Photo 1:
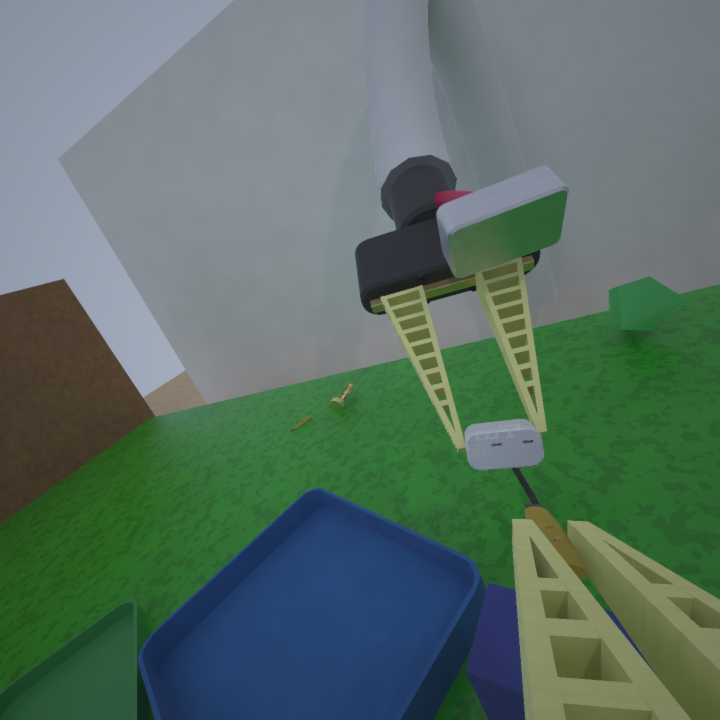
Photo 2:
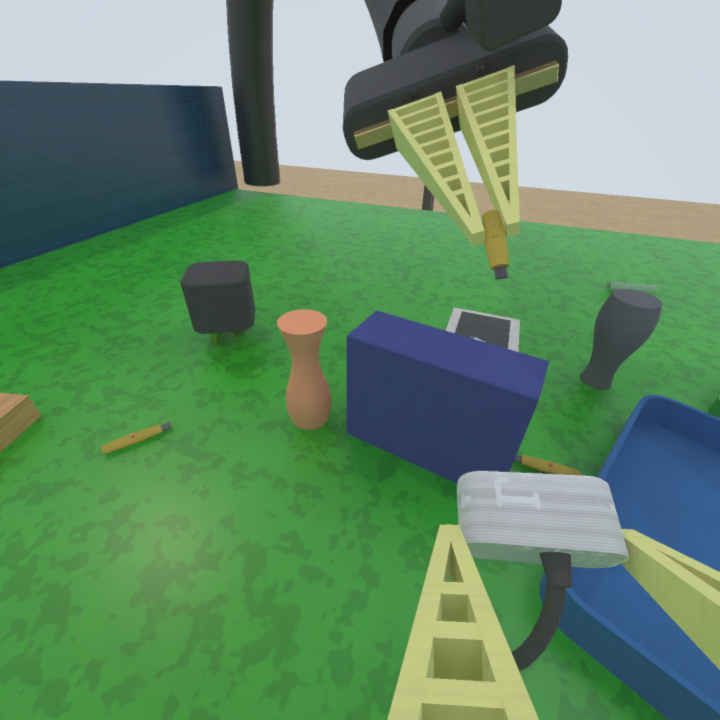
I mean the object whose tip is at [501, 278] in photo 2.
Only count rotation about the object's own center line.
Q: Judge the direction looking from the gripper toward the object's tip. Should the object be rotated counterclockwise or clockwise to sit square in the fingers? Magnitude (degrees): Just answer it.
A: 0°
